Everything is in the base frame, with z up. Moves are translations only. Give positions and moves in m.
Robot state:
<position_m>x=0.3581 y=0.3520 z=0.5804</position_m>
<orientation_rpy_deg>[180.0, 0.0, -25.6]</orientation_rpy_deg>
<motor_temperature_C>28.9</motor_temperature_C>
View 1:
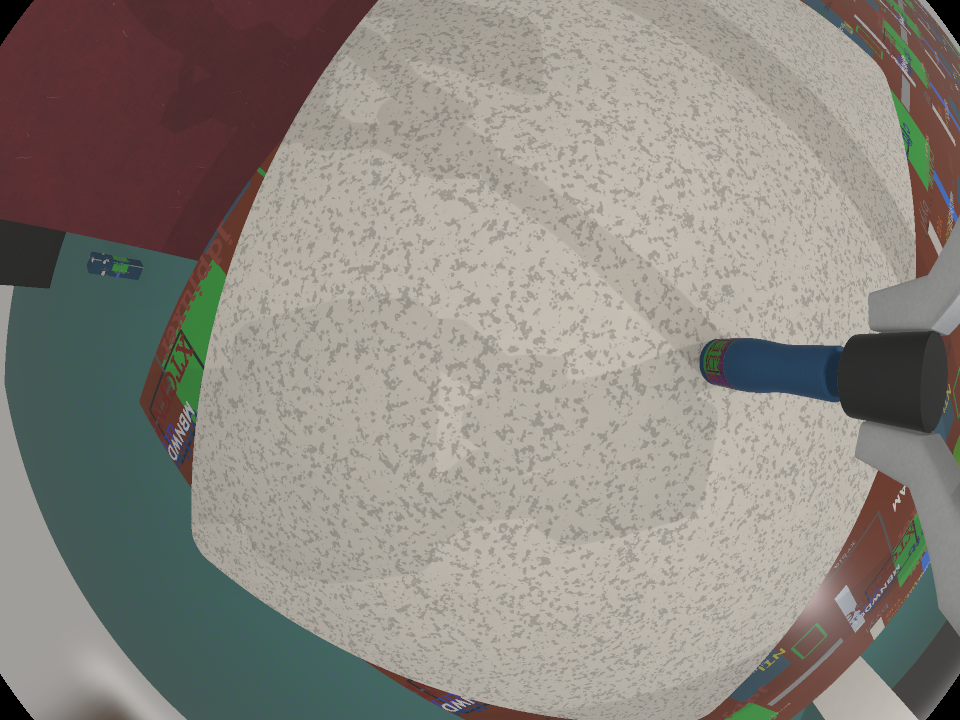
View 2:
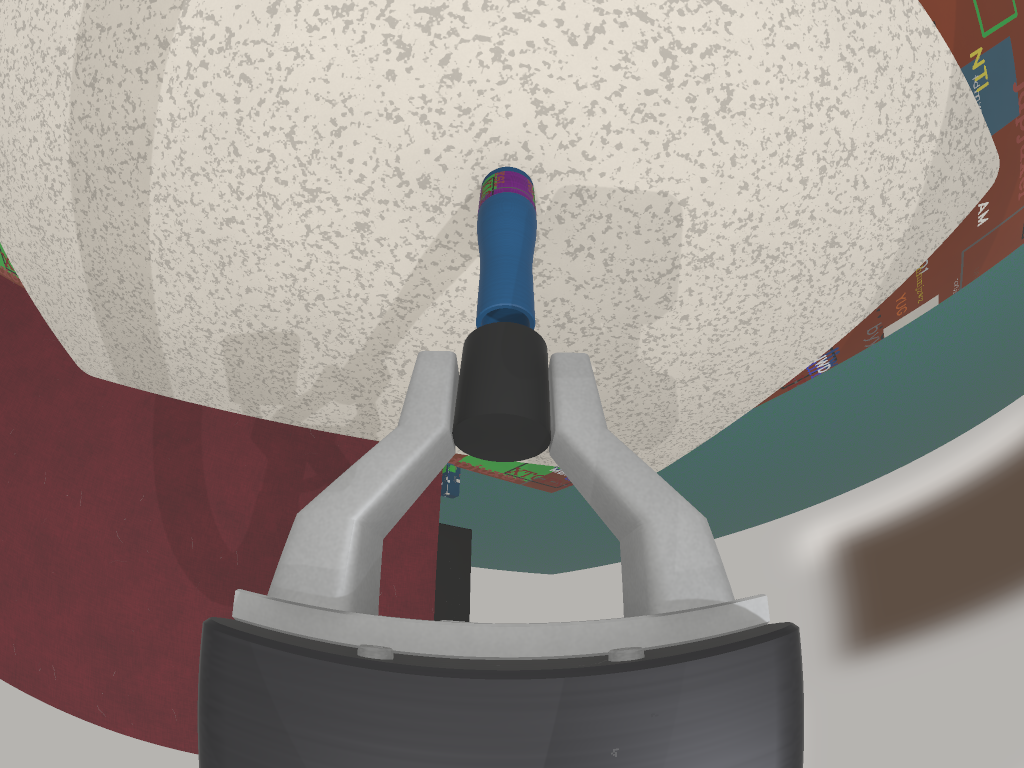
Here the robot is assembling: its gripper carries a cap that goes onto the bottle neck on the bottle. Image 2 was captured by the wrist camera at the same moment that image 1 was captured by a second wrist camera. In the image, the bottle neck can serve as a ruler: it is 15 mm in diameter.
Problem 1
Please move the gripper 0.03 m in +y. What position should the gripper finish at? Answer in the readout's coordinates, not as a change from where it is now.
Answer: x=0.3581 y=0.3820 z=0.5804

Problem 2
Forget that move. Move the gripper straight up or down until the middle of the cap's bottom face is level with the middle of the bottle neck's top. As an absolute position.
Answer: x=0.3581 y=0.3520 z=0.5726
